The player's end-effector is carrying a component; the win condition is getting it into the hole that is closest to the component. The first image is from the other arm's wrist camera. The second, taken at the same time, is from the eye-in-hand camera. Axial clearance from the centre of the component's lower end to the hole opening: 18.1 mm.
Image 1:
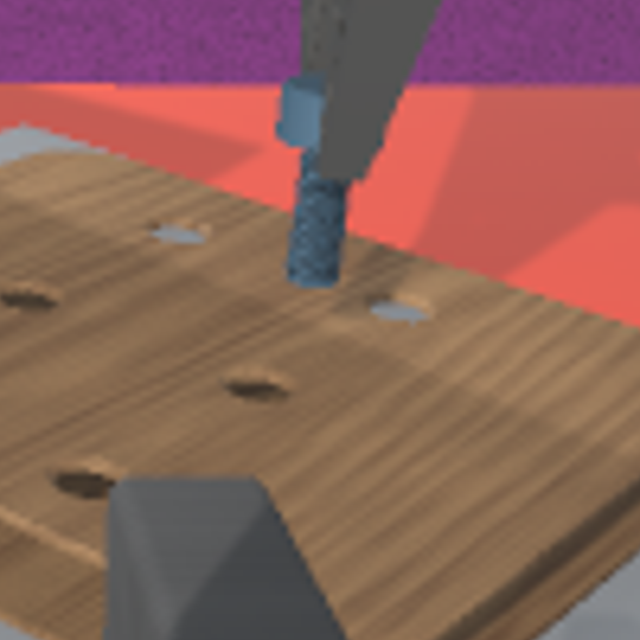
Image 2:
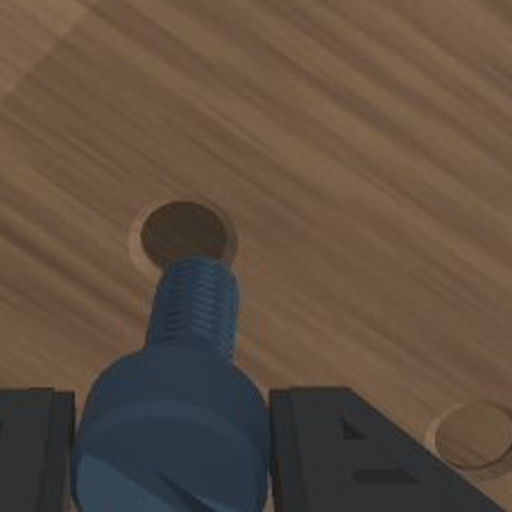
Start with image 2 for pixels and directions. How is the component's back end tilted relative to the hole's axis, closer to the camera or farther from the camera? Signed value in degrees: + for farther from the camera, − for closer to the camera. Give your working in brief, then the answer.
If it were straight, the component would be seen about 31° from end-on
It's seen about 32° from end-on
Its back end leans 32 - 31 = 1° farther from the camera, so its tip points closer to the camera
Answer: 1
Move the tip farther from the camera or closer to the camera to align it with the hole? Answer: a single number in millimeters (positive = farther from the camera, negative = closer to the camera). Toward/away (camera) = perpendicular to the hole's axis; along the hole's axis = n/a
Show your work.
Image 2: tip at (198, 288), hole at (183, 242)
Image 1: tip at (311, 280), hole at (258, 384)
Let g be the gap along the axis, d the offset away from image 2's camera, and s the offset to the right in image 2
s ≈ 1.8 mm
In image 2 it looks 4.3 mm out along the axis: 0.48 g + 0.88 d - 0.01 s = 4.3
In image 1 it looks 16.0 mm out along the axis: 0.91 g - 0.05 d - 0.42 s = 16.0
Solving: g = 18.1 mm, d = -5.0 mm
Answer: 5.0
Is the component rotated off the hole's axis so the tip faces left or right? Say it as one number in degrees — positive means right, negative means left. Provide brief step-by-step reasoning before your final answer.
Tip at (198, 288)
20 mm back along its center line: (177, 417)
If it were straight, that would be at (195, 415)
The difference has a component of 17.2 px left
At about 12.35 px/mm, that's 17.2 / 12.35 = 1.4 mm
Its back end leans asin(1.4 / 20) = 4° that way, so its tip points right
Answer: 4
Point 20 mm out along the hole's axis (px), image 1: (277, 260)
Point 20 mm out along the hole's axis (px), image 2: (177, 343)
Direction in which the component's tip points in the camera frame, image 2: [0.09, -0.41, 0.91]
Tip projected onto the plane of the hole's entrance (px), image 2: (201, 202)
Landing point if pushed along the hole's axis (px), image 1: (293, 392)
